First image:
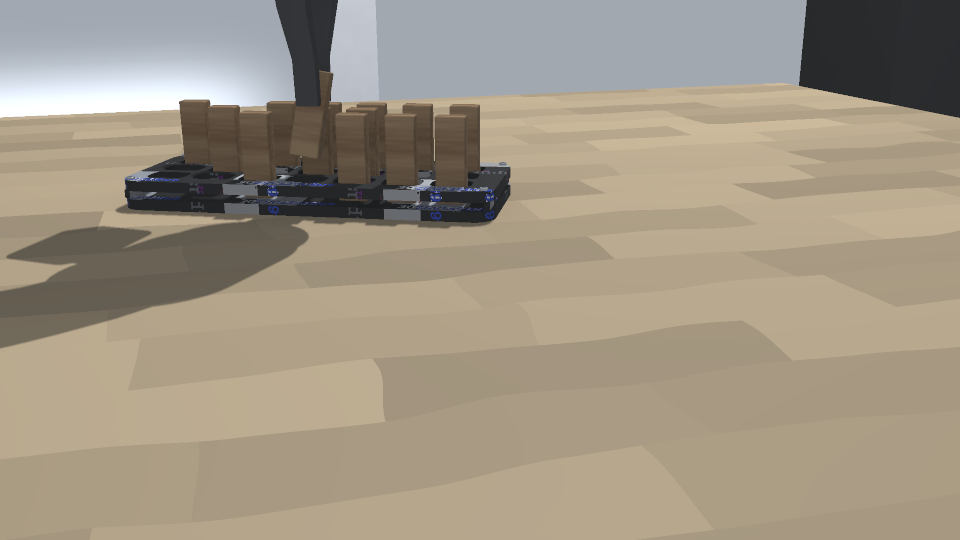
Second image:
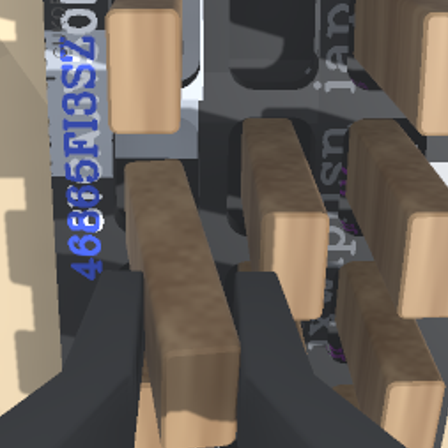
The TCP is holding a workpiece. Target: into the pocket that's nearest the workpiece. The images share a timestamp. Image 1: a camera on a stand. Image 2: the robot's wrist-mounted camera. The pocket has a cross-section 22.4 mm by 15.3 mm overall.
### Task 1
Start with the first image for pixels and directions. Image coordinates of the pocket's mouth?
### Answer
(306, 179)
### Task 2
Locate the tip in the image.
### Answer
(305, 156)
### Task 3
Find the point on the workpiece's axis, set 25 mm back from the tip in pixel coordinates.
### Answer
(311, 111)
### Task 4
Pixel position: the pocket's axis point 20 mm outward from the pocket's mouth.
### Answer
(304, 143)
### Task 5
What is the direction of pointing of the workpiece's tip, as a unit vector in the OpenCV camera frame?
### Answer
[-0.17, 0.97, 0.17]
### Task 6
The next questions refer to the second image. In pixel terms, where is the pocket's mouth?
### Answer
(156, 177)
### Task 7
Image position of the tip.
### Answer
(153, 204)
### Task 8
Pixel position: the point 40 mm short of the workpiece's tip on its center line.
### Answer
(191, 364)
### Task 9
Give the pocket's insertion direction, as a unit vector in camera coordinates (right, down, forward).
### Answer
[0.09, -0.32, 0.94]
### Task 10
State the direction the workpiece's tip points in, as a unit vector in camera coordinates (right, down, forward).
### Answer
[-0.08, -0.46, 0.89]
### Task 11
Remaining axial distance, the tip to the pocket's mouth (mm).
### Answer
12.7 mm
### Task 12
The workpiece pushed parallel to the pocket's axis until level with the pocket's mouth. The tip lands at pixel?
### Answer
(156, 177)
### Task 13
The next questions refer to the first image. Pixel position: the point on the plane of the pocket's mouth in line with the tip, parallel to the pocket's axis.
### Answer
(306, 179)
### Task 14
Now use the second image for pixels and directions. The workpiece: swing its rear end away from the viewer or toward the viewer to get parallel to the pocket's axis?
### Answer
toward
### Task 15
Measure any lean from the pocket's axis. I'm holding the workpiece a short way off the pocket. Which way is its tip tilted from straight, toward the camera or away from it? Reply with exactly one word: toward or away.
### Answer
toward
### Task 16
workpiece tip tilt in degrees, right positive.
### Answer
-10
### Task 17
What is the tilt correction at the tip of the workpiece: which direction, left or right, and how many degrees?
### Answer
Right, 10°
